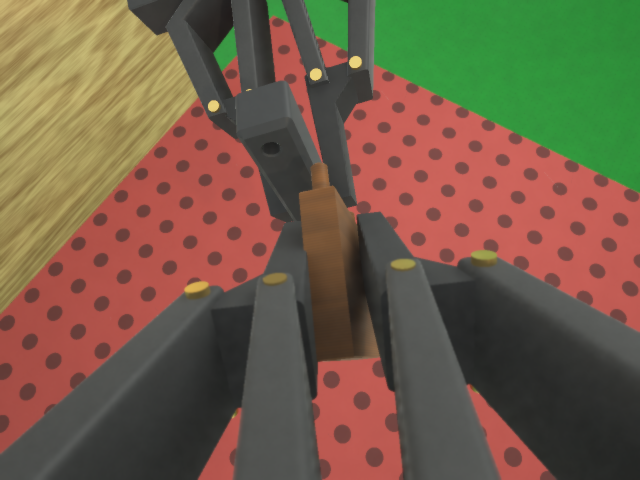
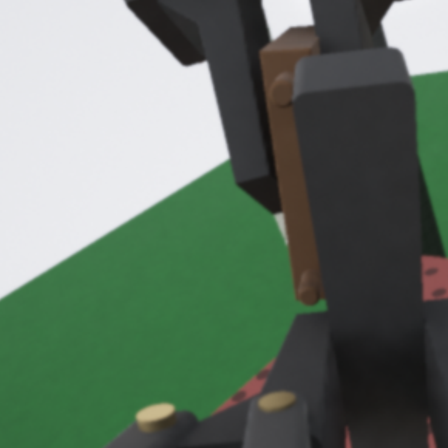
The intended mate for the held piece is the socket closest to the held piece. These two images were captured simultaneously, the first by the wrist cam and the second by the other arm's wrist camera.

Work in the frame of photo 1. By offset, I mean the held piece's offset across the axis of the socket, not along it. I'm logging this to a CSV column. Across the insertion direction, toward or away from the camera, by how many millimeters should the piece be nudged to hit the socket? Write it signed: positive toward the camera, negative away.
-2.3
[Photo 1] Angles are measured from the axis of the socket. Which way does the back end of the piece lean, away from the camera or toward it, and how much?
Away from the camera, 11 degrees.
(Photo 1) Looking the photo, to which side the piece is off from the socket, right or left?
Right
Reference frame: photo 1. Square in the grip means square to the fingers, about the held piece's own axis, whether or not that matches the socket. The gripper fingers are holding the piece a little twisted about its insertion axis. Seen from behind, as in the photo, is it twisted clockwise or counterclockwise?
Counterclockwise
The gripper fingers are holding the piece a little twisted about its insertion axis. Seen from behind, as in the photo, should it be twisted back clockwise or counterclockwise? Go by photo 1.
Clockwise
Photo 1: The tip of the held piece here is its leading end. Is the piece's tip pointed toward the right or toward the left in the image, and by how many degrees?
Toward the right, 2°
